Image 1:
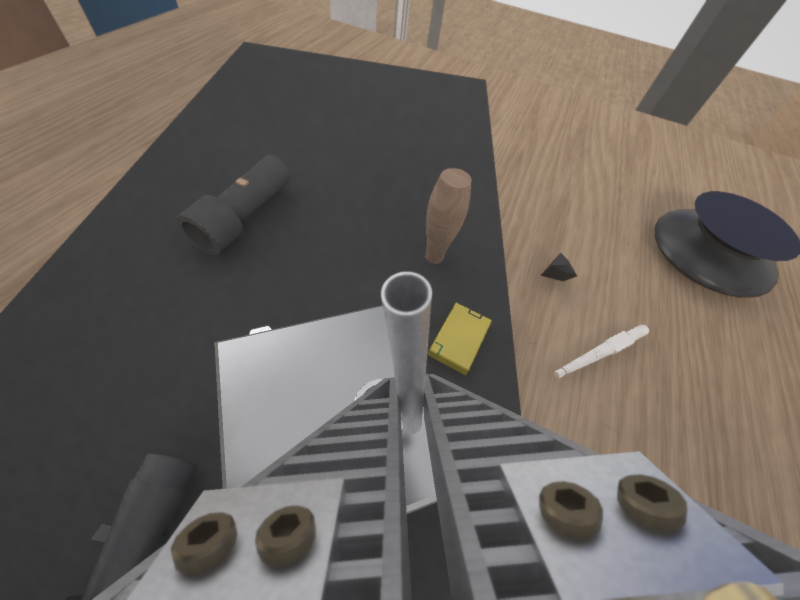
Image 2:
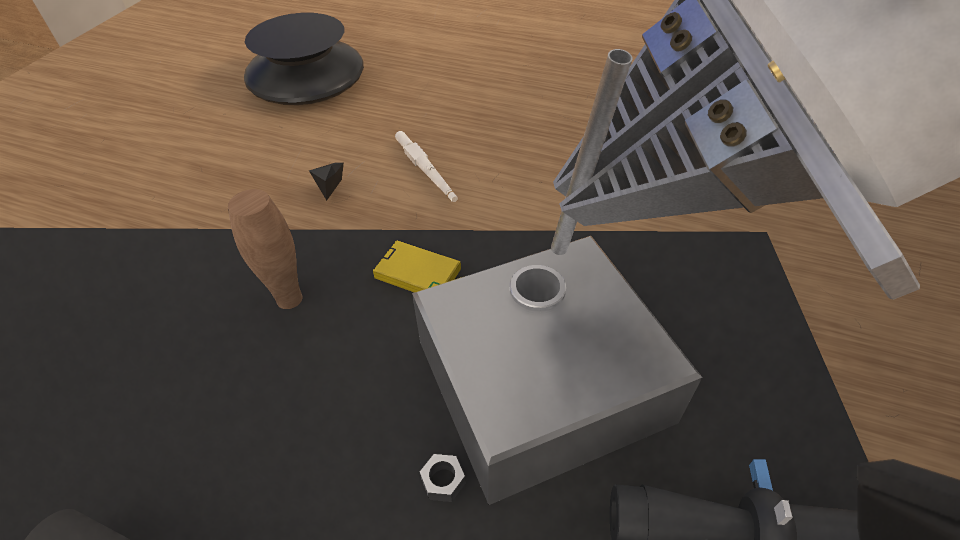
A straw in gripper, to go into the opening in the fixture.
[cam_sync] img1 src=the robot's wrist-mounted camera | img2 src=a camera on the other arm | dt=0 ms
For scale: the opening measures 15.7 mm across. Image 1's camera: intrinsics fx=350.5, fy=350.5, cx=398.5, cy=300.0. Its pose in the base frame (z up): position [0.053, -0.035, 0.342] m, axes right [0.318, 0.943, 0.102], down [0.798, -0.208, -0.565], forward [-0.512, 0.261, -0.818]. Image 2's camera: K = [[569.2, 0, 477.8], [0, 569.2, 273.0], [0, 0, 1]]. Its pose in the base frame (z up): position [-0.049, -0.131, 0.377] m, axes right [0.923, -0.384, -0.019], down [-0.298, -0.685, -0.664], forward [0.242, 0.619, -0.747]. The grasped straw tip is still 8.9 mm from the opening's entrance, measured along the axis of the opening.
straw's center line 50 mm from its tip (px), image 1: (409,370)
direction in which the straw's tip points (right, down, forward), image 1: [0.04, 0.50, 0.86]
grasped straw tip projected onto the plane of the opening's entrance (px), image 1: (408,431)
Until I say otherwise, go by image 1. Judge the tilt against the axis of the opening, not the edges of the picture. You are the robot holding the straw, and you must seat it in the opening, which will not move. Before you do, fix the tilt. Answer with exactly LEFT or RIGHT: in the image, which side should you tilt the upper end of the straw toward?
RIGHT
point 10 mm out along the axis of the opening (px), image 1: (385,395)
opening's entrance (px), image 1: (383,405)
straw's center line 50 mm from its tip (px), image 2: (592,142)
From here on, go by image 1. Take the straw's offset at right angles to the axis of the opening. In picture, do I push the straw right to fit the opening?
No
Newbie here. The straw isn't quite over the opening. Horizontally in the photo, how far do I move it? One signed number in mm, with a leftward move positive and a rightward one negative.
+10.8 mm
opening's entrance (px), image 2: (537,284)
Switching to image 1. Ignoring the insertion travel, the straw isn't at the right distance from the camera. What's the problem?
It's too close to the camera.
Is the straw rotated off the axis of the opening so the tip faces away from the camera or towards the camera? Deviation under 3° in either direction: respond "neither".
away
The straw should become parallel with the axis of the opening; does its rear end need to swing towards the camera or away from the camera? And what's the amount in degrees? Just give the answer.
away, 7°
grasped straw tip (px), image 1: (412,423)
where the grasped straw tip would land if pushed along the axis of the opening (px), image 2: (557,265)
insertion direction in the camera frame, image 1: [-0.10, 0.57, 0.82]
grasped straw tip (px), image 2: (559,248)
